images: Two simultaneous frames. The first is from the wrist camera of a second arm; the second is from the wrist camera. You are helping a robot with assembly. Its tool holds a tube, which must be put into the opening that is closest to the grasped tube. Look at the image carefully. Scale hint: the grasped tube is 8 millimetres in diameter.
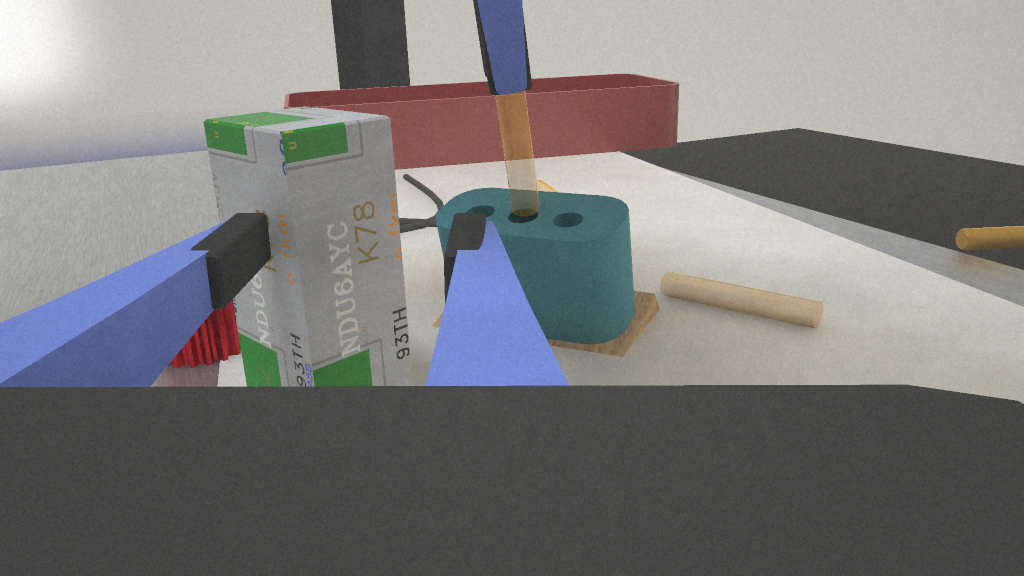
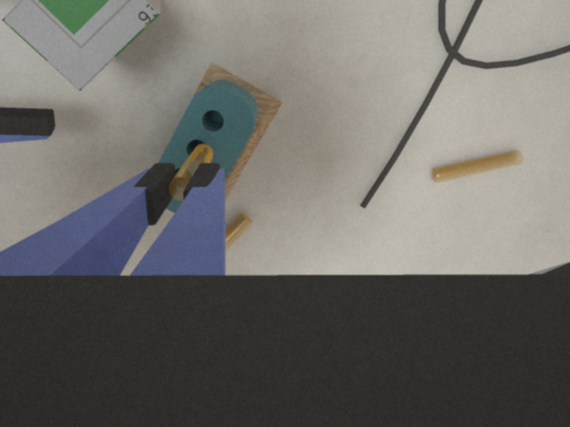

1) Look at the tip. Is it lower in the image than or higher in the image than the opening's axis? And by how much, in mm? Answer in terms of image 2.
1.3 mm lower

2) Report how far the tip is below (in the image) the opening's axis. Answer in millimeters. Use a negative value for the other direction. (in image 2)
+1.3
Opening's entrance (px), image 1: [523, 215]
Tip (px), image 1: [526, 210]
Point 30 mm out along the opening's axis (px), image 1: [508, 115]
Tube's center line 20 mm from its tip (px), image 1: [517, 145]
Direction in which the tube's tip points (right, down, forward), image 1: [0.13, 0.84, 0.53]
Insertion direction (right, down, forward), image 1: [0.13, 0.84, 0.53]
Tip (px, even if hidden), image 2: [203, 153]
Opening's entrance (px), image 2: [197, 150]
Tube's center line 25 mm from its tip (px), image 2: [194, 168]
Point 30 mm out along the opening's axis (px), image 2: [184, 168]
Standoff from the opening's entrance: 0.2 mm
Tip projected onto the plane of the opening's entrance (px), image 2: [203, 153]
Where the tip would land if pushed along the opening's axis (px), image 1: [526, 211]
